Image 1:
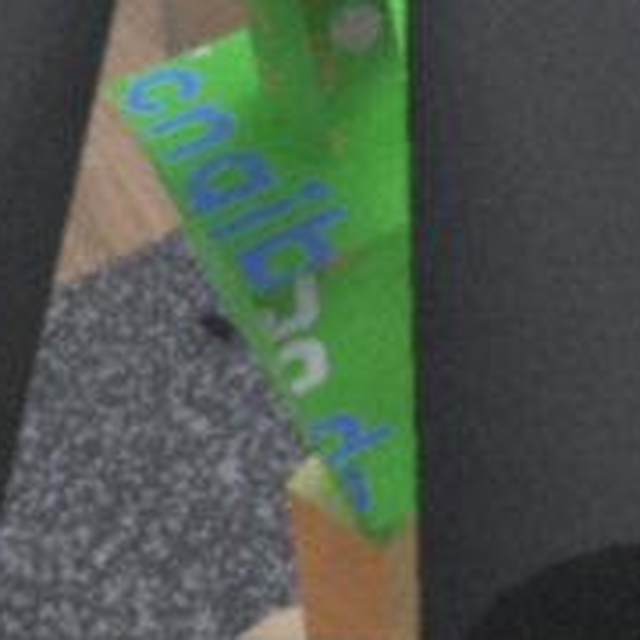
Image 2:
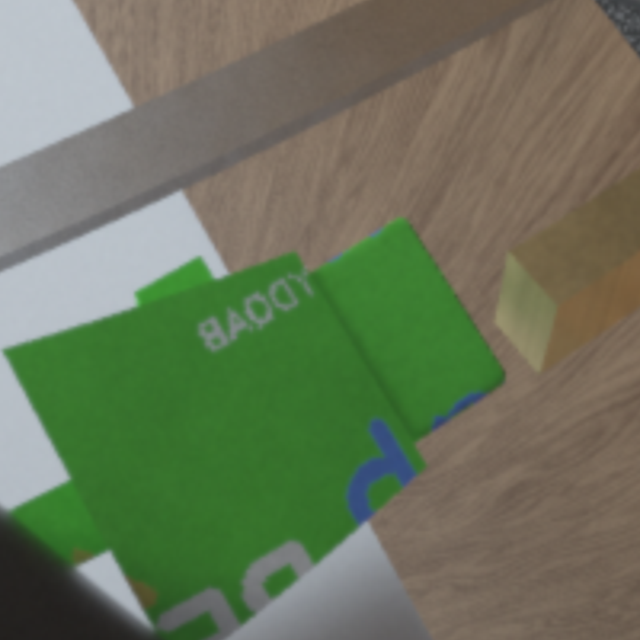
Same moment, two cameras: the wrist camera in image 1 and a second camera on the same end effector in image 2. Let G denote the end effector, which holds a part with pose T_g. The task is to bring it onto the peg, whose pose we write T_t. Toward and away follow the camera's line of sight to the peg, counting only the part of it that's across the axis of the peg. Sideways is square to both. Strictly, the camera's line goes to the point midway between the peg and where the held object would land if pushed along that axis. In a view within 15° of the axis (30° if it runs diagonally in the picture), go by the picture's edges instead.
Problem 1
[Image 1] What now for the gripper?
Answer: Tilt the part's tail end 5.2° right and 4.1° closer to the camera, pivoting on its leading end. Turn it 24.3° counterclockwise, as seen from its tail end. Move the part 4 mm left and 2 mm closer to the camera. Then slide it straight on.
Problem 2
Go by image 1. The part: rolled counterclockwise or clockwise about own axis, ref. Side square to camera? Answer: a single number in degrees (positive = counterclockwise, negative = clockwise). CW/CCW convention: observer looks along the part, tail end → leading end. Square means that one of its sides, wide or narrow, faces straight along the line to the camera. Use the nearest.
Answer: 19.6
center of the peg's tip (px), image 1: (358, 487)
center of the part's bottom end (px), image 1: (395, 410)
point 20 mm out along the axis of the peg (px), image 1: (344, 346)
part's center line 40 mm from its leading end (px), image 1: (326, 70)
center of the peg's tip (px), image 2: (524, 314)
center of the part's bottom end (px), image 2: (431, 316)
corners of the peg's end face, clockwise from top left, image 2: (508, 251), (557, 306), (539, 374), (494, 322)
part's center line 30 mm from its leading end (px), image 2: (158, 480)
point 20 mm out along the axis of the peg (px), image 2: (353, 415)
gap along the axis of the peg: 9 mm
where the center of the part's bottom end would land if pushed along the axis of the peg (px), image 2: (501, 275)
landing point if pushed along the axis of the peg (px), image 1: (399, 468)
